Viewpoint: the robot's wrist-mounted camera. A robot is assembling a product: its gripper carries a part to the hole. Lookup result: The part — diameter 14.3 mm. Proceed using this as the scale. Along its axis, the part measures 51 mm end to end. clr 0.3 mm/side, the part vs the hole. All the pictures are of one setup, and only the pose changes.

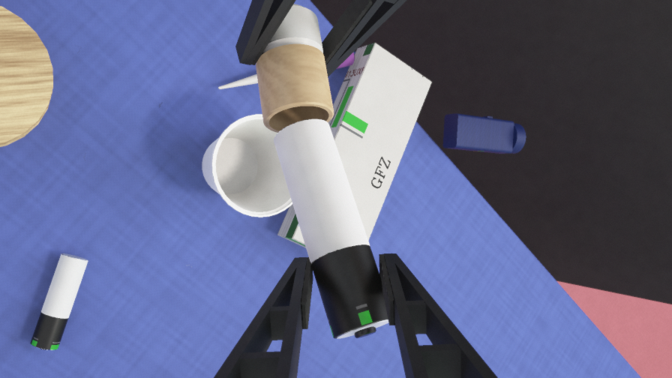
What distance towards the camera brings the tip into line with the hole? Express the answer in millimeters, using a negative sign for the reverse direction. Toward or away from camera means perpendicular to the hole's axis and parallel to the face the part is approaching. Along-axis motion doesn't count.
2.1
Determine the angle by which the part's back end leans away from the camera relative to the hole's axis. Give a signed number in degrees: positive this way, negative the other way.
-1
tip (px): (301, 132)
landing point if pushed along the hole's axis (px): (299, 123)

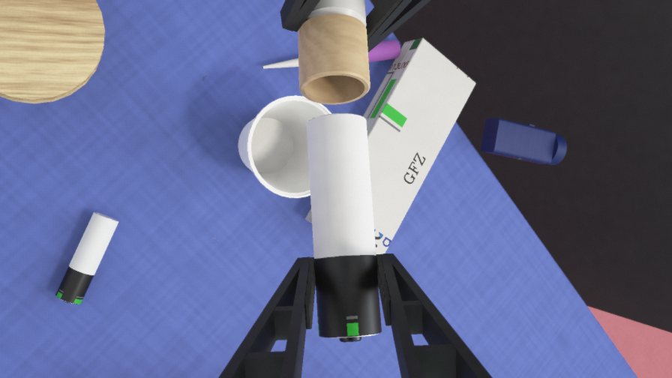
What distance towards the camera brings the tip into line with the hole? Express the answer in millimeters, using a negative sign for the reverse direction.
-1.6
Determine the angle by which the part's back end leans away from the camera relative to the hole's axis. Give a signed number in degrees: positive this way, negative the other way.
8
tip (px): (336, 121)
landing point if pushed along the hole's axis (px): (334, 86)

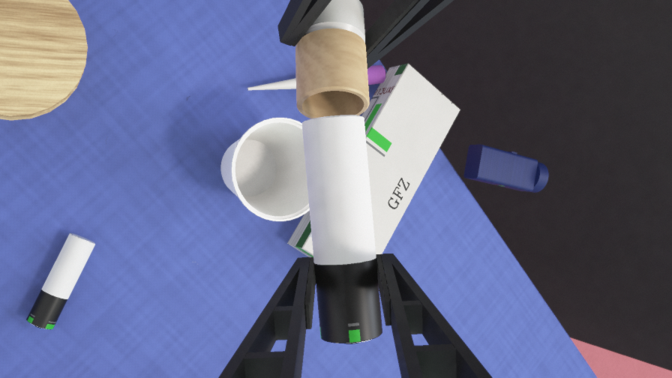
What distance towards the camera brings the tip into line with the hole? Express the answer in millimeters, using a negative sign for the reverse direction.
-4.3
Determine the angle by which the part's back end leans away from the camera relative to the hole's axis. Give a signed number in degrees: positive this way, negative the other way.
20
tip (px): (332, 119)
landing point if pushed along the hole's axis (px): (331, 97)

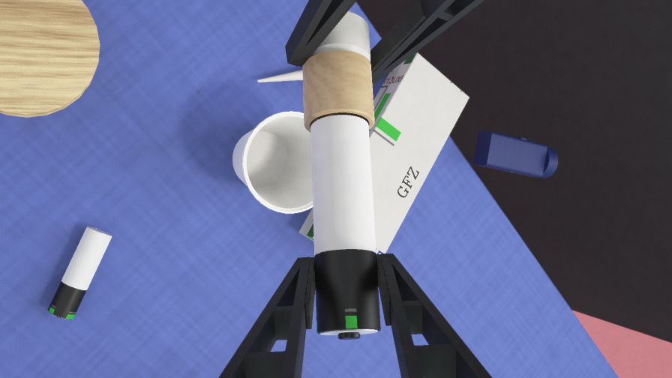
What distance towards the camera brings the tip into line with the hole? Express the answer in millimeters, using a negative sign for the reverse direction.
0.0
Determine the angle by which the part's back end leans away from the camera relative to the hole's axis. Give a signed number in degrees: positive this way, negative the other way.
0
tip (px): (339, 125)
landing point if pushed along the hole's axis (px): (339, 125)

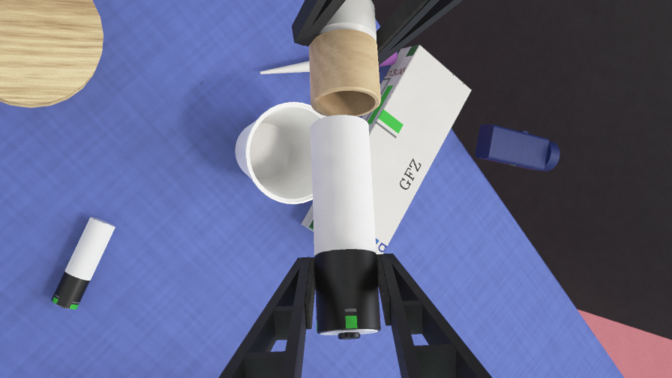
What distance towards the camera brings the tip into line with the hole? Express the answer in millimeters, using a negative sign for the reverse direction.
0.8
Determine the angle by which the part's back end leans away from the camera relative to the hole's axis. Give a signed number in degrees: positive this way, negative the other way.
0
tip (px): (339, 125)
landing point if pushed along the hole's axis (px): (338, 106)
